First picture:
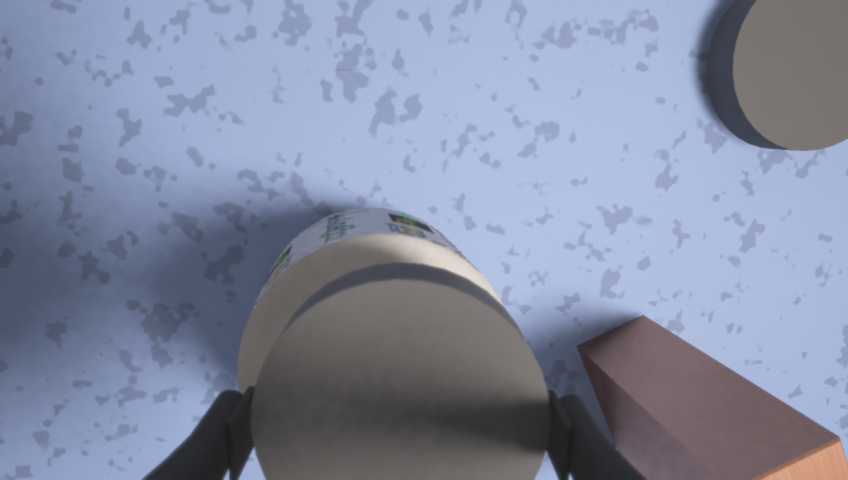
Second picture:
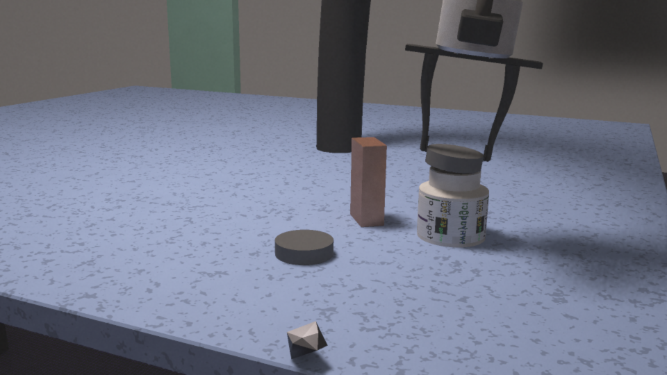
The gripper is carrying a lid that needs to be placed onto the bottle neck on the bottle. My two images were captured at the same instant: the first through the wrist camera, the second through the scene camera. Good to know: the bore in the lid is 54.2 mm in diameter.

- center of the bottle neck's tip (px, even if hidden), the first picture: (387, 409)
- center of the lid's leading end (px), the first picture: (402, 392)
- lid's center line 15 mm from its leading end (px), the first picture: (401, 424)
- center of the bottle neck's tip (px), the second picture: (455, 168)
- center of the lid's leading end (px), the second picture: (452, 165)
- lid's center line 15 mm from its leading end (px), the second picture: (455, 151)
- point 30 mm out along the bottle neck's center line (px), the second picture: (457, 139)
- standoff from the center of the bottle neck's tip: 4.6 mm
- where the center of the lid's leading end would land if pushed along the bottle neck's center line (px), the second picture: (452, 169)
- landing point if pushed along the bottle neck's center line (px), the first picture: (400, 383)

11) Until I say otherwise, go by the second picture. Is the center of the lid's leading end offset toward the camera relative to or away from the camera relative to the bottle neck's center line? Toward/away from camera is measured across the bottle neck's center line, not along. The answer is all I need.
toward

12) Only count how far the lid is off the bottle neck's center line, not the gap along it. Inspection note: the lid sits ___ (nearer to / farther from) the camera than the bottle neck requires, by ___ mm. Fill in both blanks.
Nearer to, 6.2 mm

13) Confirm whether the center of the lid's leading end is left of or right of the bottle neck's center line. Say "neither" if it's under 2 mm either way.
left

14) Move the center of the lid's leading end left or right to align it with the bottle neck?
right

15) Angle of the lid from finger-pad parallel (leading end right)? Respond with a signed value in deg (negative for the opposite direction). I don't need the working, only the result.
0

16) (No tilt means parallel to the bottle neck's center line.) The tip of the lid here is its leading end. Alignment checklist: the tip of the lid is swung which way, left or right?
left

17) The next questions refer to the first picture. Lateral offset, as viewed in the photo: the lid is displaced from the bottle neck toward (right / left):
Right

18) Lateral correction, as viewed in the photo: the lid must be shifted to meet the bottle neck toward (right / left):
Left
